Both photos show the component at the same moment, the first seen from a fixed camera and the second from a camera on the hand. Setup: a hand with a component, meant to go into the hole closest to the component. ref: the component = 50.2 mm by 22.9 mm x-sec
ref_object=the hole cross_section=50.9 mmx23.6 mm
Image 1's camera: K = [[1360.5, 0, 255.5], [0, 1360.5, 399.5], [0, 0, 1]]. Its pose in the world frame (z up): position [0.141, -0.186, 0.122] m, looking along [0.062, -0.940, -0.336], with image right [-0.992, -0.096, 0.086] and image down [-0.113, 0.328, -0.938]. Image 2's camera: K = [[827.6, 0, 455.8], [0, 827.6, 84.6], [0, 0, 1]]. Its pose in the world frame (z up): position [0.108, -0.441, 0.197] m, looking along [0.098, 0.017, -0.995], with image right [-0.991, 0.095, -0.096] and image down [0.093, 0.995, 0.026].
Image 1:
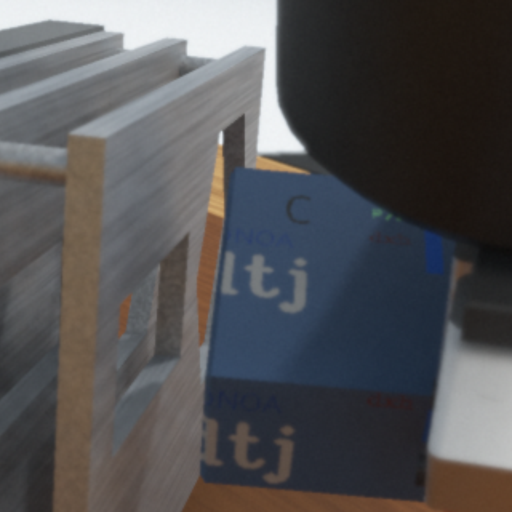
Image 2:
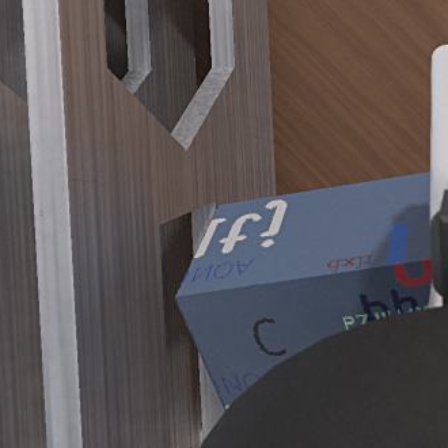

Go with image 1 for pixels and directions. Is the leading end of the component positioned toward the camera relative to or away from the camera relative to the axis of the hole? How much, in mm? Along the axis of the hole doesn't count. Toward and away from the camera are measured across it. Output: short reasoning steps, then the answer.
Image 1: leading end at (215, 317), hole at (154, 334)
Image 2: leading end at (242, 364), hole at (197, 355)
Let g be the gap along the axis, d the offset away from image 1's camera, and s the offset downward in image 1
s ≈ -4.0 mm
In image 1 it looks 9.4 mm out along the axis: 0.98 g + 0.19 d = 9.4
In image 2 it looks 1.6 mm across the axis (down is positive): -1.0 d - 0.04 s = 1.6
Solving: g = 9.9 mm, d = -1.4 mm
=> toward, 1.4 mm
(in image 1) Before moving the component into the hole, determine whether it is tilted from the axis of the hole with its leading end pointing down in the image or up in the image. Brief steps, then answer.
Leading end at (215, 317)
30 mm back along its center line: (402, 334)
If it were straight, that would be at (402, 340)
The difference has a component of 6.7 px up in the image
At about 6.31 px/mm, that's 6.7 / 6.31 = 1.1 mm
Its rear end leans asin(1.1 / 30) = 2° that way, so its leading end points down in the image
=> down
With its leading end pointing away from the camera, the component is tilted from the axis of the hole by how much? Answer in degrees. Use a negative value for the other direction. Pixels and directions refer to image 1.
-7
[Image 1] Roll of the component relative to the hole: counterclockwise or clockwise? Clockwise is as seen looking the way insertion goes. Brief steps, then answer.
Across its leading end, its midline runs from (212, 364) to (218, 266)
Matched to the hole, that would run from (210, 379) to (220, 253)
So it's rolled about 26° counterclockwise
=> counterclockwise
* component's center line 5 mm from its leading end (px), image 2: (270, 360)
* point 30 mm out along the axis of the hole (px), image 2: (363, 353)
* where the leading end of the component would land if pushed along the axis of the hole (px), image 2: (187, 364)
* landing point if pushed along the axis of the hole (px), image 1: (155, 309)
